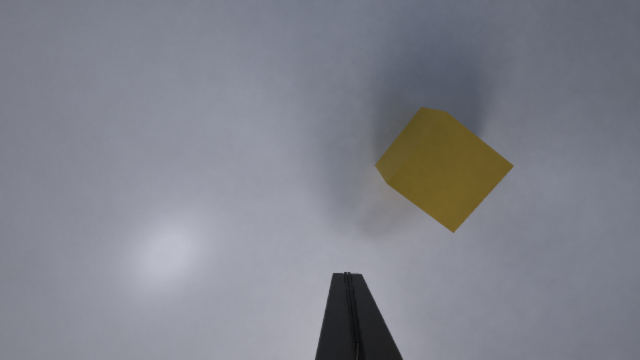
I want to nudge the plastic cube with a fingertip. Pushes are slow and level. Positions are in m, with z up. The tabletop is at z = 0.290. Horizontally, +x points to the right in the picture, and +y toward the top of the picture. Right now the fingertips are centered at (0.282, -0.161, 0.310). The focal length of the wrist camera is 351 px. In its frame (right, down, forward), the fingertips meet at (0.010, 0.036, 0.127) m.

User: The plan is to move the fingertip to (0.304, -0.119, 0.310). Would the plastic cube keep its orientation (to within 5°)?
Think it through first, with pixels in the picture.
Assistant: The push goes from (346, 280) to (416, 166).
In the picture, it goes mostly up.
The center of mass is at (436, 165). Projected to the push's height, it's at (441, 169).
The push's line passes left of the center of mass.
Pushing up, left of the center of mass, turns it clockwise.
Answer: No
